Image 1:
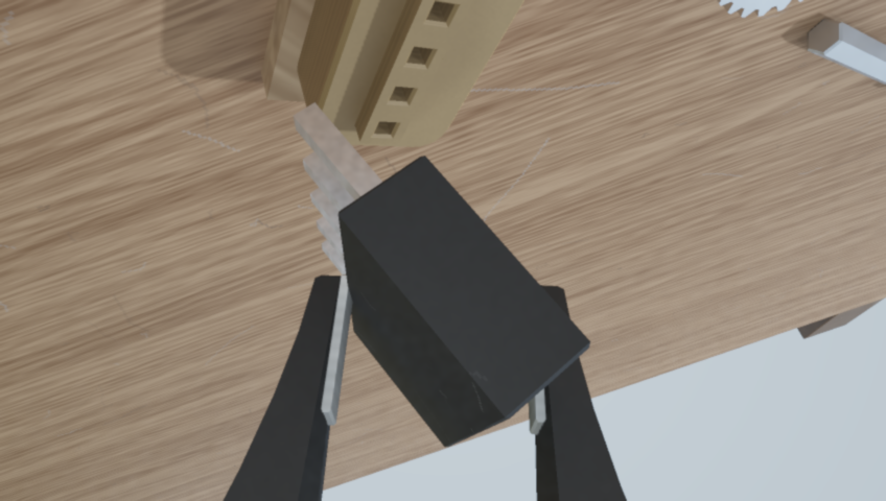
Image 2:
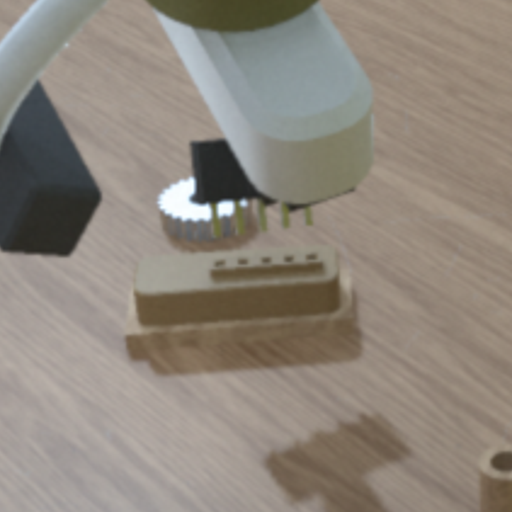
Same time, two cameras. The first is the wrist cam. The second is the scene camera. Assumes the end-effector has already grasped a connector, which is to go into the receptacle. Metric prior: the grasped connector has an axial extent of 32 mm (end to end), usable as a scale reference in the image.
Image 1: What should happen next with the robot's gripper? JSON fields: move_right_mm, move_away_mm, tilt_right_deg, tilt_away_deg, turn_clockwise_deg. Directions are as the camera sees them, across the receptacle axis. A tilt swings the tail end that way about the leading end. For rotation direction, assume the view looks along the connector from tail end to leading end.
{"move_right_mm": 17.8, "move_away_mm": 9.0, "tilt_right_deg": -22, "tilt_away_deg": -12, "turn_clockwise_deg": 22}

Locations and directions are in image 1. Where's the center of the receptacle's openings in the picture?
x=420, y=58

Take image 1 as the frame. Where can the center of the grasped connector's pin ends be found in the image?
x=319, y=192

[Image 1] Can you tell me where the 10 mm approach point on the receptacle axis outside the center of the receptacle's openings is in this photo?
x=439, y=109

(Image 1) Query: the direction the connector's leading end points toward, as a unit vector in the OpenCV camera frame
[-0.64, -0.74, 0.21]

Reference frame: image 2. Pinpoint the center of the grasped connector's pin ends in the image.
x=263, y=231

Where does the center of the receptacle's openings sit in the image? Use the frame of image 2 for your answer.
x=266, y=260

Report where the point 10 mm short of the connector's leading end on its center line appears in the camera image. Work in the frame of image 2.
x=260, y=201

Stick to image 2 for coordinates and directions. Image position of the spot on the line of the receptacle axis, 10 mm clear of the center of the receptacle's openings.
x=263, y=235

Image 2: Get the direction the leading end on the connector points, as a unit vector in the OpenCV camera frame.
[0.07, 0.99, 0.12]

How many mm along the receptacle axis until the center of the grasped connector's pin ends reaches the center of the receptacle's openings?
23 mm

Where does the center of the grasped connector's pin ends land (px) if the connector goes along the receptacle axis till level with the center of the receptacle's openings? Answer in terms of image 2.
x=268, y=289

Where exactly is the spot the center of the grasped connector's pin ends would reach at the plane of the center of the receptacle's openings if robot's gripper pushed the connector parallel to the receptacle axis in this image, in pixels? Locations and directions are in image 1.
x=284, y=49
